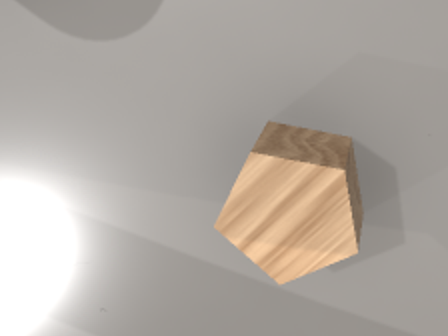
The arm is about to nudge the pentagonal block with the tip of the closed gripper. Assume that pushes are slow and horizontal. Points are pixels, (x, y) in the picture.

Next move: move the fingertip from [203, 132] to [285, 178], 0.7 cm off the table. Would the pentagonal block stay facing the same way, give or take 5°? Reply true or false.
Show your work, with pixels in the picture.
In the picture, it goes mostly right.
The center of mass is at [296, 199]. Projected to the push's height, it's at [300, 187].
The push's line passes through the center of mass.
Pushing right, through the center of mass, slides it with almost no turn.
Answer: true
